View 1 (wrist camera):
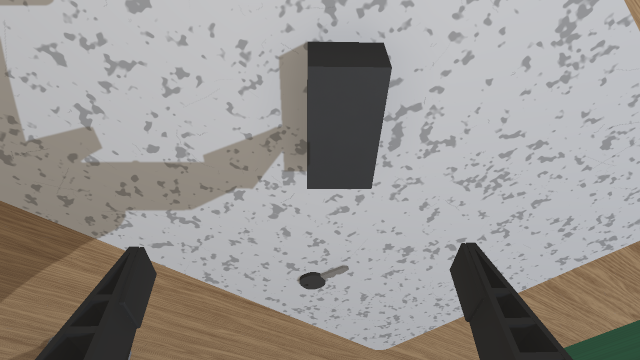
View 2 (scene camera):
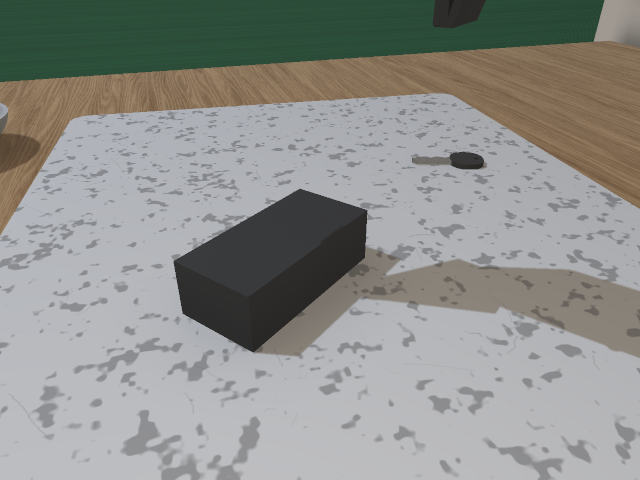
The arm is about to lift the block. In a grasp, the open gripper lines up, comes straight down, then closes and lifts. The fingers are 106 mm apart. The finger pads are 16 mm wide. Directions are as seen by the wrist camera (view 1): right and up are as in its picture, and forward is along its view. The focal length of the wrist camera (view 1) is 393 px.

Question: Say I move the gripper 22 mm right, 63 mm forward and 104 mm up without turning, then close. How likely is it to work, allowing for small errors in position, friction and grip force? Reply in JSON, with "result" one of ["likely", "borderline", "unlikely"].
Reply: {"result": "unlikely"}

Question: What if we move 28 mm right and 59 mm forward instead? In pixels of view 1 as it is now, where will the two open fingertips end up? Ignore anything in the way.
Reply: [259, 236] and [470, 233]

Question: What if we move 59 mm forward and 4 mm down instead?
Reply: [202, 244] and [414, 242]

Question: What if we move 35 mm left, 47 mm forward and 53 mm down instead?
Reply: [118, 354] and [347, 349]

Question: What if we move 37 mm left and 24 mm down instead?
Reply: [44, 330] and [351, 324]
